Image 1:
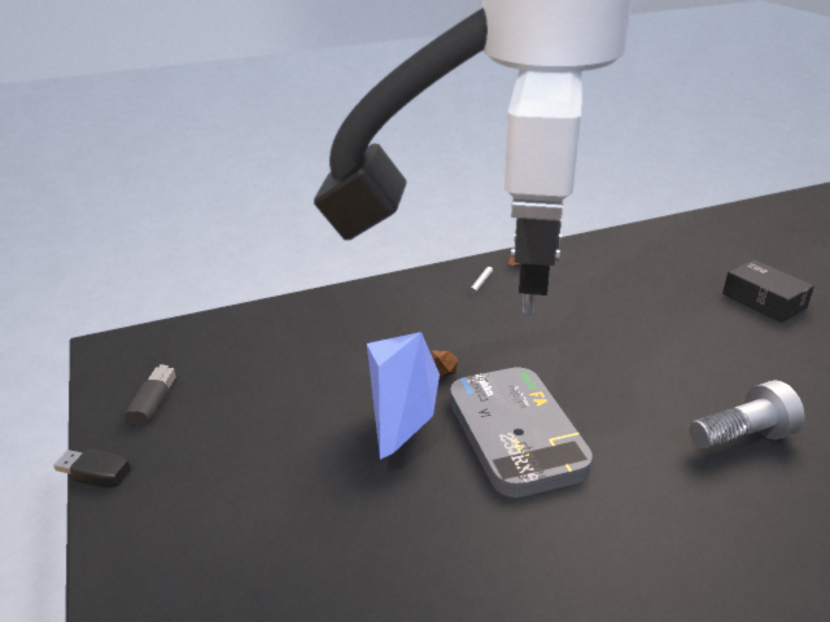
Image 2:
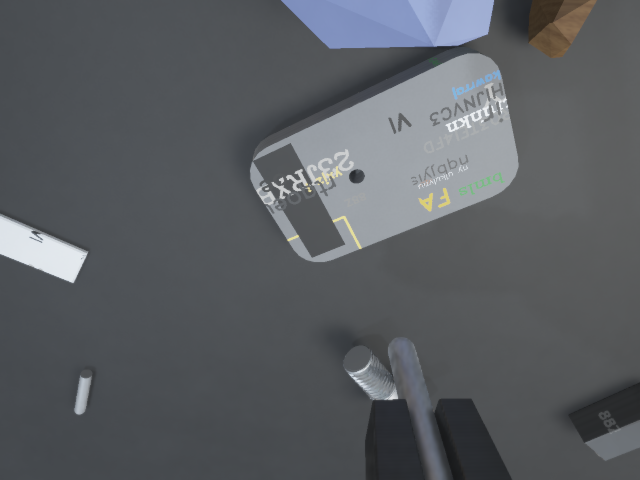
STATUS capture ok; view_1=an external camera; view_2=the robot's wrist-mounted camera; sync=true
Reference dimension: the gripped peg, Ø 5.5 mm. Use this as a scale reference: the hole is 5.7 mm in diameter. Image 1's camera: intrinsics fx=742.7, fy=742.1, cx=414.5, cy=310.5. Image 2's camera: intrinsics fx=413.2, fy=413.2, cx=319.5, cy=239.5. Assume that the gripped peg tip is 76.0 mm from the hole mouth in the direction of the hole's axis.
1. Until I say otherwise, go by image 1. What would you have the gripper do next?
It's lined up and straight, so push it straight in.
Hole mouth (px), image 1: (518, 432)
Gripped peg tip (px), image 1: (527, 314)
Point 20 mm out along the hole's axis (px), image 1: (520, 403)
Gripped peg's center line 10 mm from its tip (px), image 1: (528, 297)
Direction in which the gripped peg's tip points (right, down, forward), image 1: [0.02, 0.84, 0.54]
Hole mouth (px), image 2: (356, 176)
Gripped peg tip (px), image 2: (398, 340)
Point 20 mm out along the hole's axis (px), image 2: (363, 204)
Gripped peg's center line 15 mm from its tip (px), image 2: (415, 405)
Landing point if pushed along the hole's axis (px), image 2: (357, 176)
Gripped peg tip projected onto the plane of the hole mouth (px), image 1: (518, 431)

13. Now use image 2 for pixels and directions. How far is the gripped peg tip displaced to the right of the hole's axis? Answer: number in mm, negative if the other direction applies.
0.1

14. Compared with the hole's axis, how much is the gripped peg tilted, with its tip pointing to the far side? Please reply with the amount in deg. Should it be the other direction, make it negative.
0
